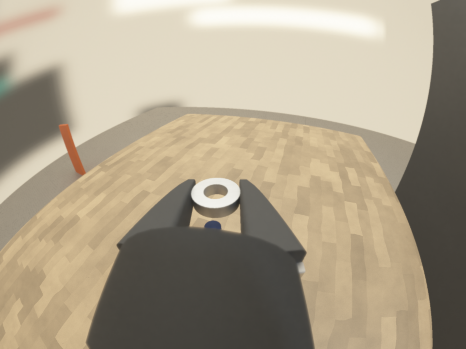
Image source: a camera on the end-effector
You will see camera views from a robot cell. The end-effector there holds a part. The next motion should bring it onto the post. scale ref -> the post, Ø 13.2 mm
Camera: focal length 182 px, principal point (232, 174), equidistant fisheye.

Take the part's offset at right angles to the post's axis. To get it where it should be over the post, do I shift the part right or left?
left
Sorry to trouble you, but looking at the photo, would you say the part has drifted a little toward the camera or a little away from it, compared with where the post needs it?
away
